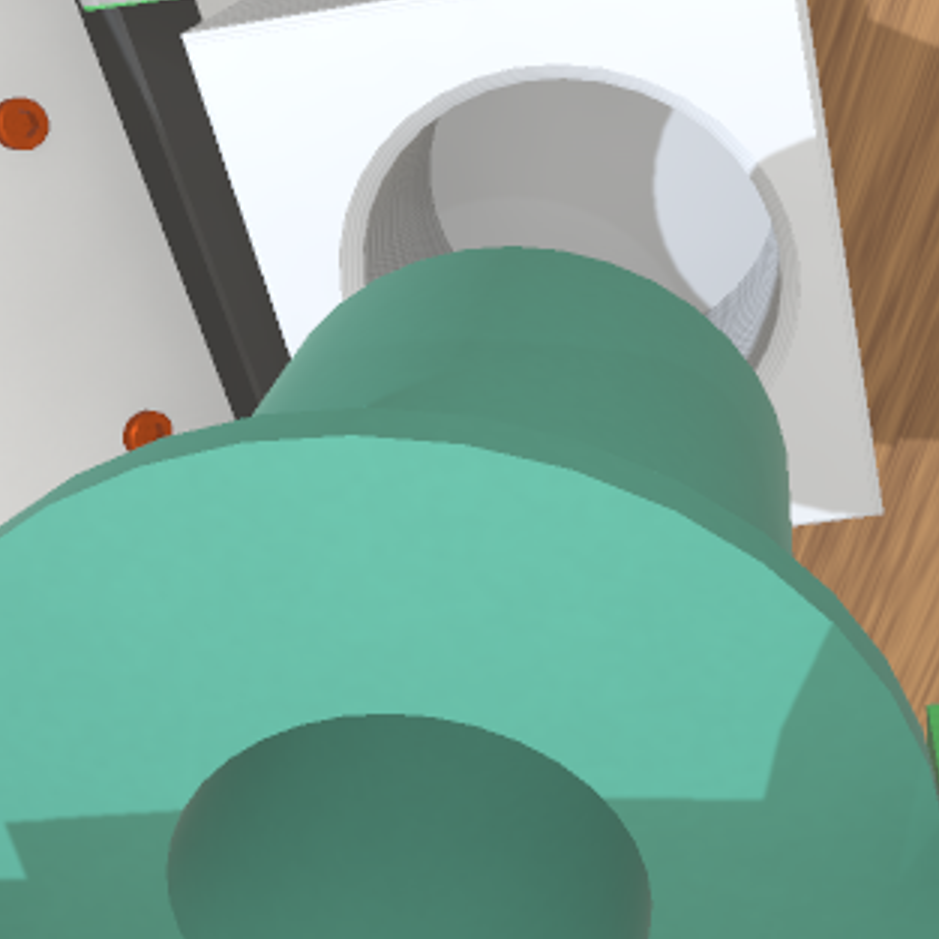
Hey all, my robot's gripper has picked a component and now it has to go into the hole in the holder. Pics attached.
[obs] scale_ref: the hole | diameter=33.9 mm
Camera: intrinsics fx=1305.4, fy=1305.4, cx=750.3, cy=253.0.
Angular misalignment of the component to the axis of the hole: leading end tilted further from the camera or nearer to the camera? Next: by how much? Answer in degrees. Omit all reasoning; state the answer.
0.0°

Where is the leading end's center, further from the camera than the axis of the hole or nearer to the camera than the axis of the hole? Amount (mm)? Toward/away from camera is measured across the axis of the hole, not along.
3 mm further

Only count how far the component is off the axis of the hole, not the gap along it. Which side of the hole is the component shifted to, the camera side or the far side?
The far side, 3 mm.

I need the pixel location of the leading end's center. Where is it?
[528, 486]

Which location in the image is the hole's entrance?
[570, 289]

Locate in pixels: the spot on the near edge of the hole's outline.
[628, 95]

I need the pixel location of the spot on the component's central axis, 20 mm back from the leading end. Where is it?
[466, 707]

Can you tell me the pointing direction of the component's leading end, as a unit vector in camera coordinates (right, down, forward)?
[0.00, -0.39, 0.92]

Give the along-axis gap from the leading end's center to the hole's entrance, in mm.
24

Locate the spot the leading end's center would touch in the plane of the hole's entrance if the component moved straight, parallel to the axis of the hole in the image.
[576, 324]
